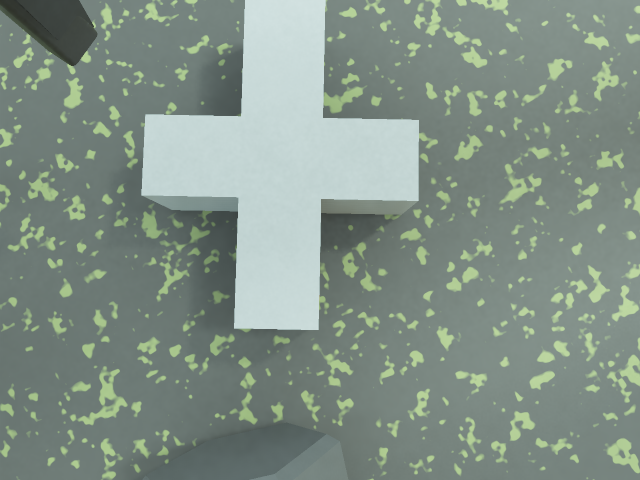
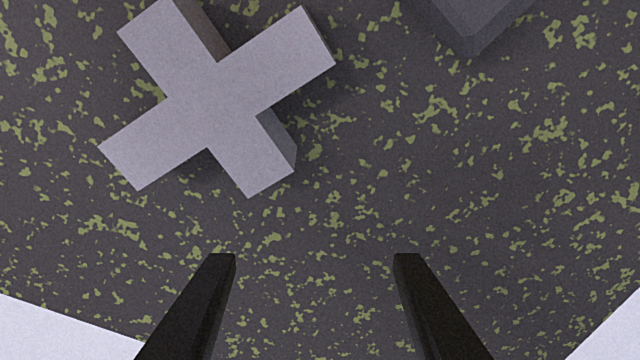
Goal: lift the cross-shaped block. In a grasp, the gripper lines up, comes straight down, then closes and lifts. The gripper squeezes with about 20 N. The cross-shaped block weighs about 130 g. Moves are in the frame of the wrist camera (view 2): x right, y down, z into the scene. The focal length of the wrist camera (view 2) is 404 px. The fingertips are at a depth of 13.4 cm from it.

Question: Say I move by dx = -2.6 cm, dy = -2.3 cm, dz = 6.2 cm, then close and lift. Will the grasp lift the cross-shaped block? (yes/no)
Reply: no
